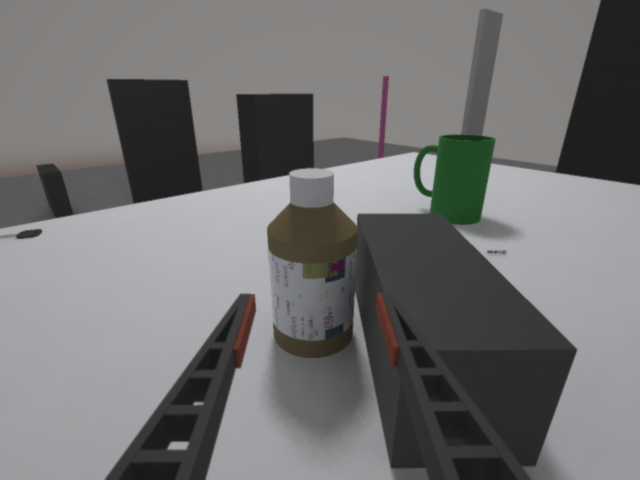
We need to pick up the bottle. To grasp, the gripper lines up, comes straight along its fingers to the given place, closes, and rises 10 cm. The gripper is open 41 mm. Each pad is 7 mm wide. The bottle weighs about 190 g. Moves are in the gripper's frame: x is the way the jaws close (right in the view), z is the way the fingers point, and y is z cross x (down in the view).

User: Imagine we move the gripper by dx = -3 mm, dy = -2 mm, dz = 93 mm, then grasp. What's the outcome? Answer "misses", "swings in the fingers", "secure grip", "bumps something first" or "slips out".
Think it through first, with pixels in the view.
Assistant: Open fingertips: [275, 209] and [346, 209]
Their height above the table: 104 mm
Way in: clear.
Between the pads: nothing. They close 10 mm short of it.
Answer: misses

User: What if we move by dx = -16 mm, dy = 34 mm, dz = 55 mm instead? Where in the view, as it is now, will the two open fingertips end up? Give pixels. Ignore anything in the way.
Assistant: [246, 298] and [325, 297]

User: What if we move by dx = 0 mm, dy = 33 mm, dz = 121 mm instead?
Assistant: [286, 245] and [345, 244]

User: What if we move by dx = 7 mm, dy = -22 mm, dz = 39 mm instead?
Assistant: [284, 205] and [382, 205]

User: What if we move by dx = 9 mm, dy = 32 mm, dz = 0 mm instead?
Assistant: [285, 374] and [393, 373]
